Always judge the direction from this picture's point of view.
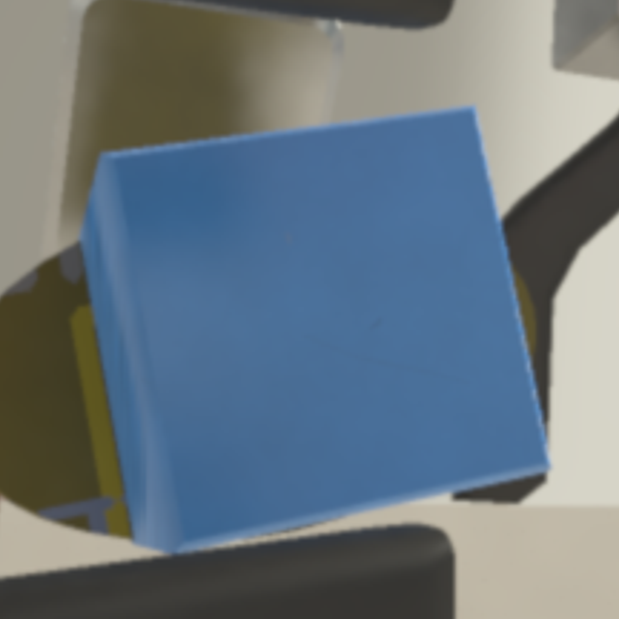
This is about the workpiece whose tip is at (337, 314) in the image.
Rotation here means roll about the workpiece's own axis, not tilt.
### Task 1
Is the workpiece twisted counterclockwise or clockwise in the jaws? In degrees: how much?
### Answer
15 deg counterclockwise
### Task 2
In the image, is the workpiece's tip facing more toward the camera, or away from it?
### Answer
Toward
